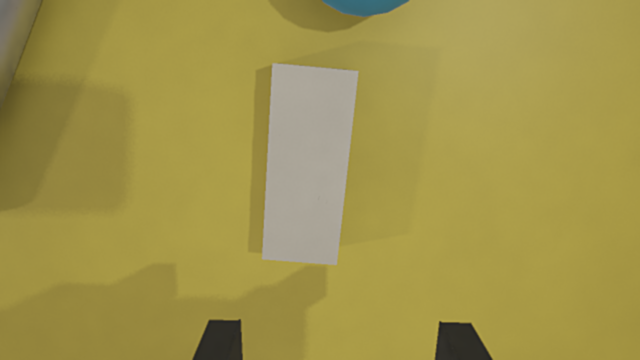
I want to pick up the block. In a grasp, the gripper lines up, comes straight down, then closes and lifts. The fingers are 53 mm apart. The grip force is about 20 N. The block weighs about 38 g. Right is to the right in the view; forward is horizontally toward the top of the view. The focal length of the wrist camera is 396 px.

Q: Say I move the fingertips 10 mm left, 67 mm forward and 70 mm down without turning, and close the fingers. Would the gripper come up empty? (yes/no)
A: no
